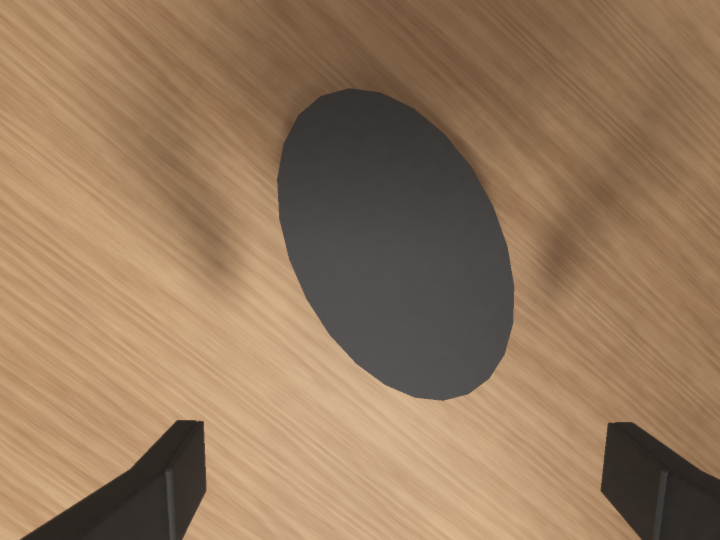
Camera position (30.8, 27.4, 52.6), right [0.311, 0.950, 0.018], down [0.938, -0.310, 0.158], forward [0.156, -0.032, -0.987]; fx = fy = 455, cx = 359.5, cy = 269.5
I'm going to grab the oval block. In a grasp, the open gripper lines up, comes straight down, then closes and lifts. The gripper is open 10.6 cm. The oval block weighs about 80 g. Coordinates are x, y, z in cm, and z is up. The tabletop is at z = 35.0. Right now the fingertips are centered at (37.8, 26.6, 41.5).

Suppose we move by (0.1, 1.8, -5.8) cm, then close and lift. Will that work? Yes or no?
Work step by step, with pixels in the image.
Open fingertips: (296, 361) and (566, 363)
Their height above the table: 0.7 cm
Way in: clear.
The fingers overlap it by 0.6 cm from their tips.
They meet a corner or a slope.
That's too steep for friction to hold.
Answer: No

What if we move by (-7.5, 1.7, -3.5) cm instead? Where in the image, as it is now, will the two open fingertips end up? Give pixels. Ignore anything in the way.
(205, 165) and (542, 171)

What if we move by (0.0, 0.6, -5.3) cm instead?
(265, 372) and (544, 374)

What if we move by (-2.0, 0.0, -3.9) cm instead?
(220, 339) and (528, 342)

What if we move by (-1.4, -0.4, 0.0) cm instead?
(173, 412) and (578, 414)

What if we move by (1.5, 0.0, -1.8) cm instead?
(241, 466) and (583, 467)

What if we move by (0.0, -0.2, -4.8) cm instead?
(242, 383) and (528, 385)
